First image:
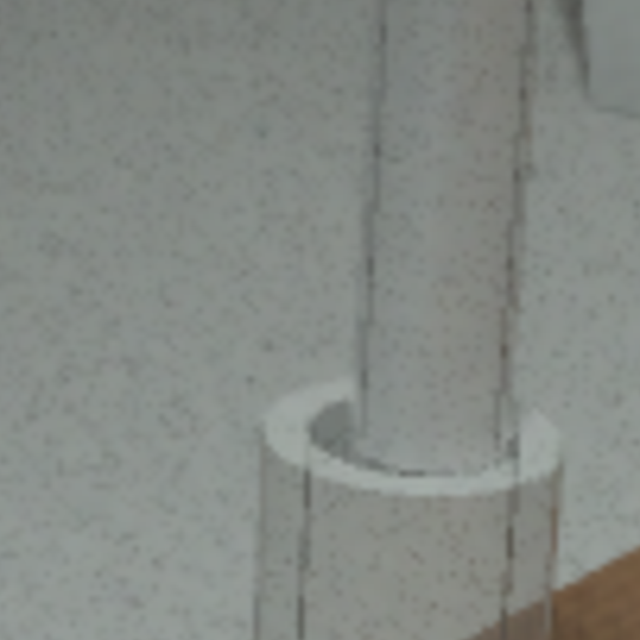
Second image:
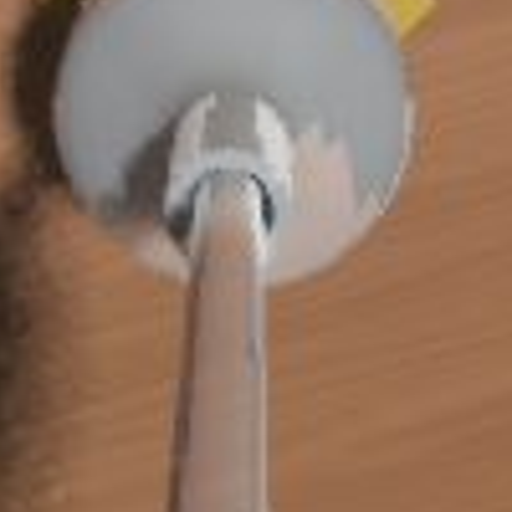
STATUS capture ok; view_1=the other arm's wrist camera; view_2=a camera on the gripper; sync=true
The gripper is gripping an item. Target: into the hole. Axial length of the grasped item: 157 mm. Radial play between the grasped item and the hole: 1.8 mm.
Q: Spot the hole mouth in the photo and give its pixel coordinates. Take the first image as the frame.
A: (414, 434)
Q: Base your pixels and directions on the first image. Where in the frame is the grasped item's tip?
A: (429, 441)
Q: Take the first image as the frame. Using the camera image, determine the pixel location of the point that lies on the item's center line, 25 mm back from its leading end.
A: (453, 70)
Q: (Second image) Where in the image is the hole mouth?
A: (228, 212)
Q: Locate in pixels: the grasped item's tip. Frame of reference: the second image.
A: (228, 202)
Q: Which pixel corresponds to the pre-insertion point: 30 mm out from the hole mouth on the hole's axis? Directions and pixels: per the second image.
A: (225, 289)
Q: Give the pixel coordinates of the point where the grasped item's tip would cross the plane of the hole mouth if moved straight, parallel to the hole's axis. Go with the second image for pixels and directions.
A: (228, 201)
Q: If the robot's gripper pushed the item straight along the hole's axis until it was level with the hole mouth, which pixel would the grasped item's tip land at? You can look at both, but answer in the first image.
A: (428, 444)
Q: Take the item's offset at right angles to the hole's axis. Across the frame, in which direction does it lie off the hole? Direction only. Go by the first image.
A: right
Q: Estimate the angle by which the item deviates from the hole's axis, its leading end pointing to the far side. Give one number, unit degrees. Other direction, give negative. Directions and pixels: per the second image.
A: 0.0
